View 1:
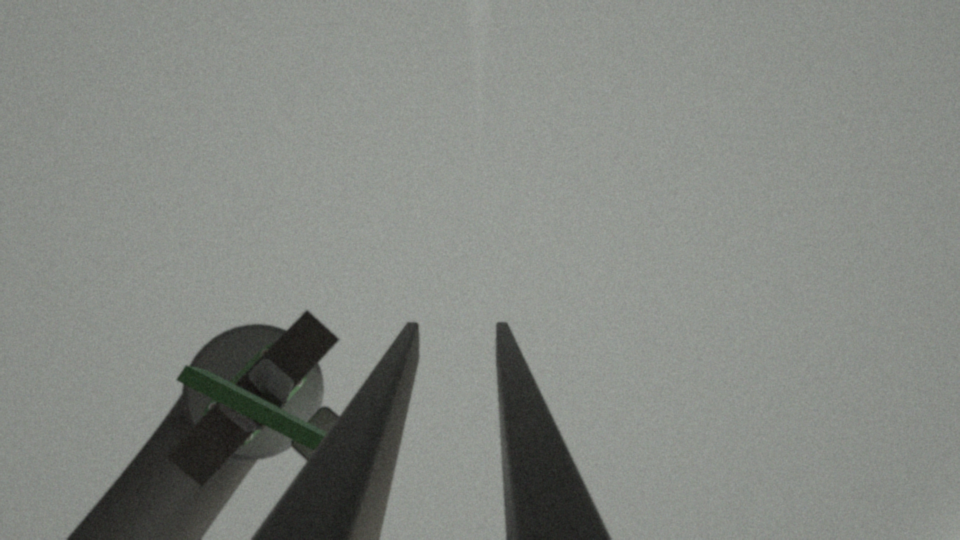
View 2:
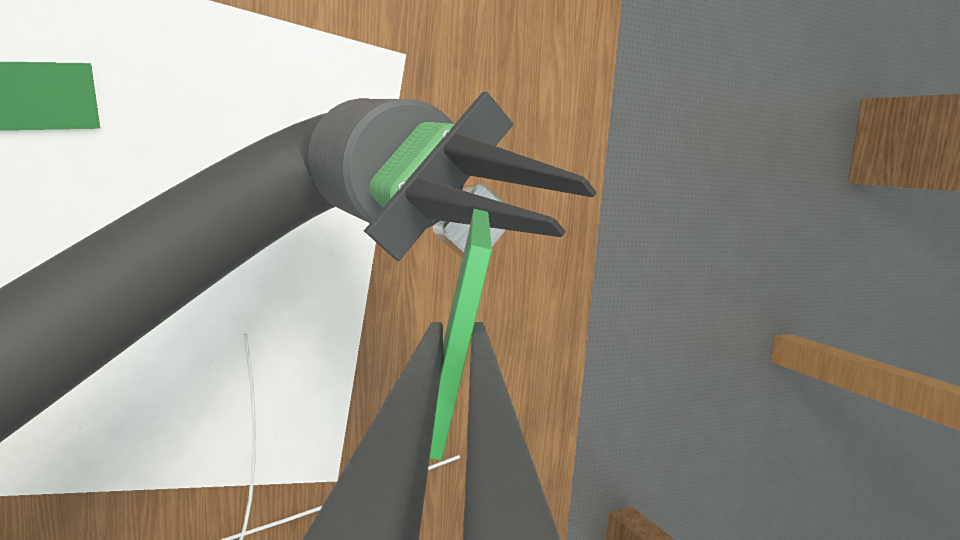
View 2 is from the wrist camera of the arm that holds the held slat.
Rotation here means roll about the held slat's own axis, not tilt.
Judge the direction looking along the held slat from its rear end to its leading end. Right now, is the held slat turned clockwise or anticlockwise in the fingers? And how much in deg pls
clockwise, 13°
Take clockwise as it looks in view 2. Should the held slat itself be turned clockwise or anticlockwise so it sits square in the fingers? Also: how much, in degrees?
anticlockwise, 13°
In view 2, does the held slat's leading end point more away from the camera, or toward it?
away
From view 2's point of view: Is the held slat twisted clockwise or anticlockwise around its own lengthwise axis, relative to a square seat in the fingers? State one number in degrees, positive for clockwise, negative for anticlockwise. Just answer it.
13
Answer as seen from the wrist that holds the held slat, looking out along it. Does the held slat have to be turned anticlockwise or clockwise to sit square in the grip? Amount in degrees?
anticlockwise, 13°
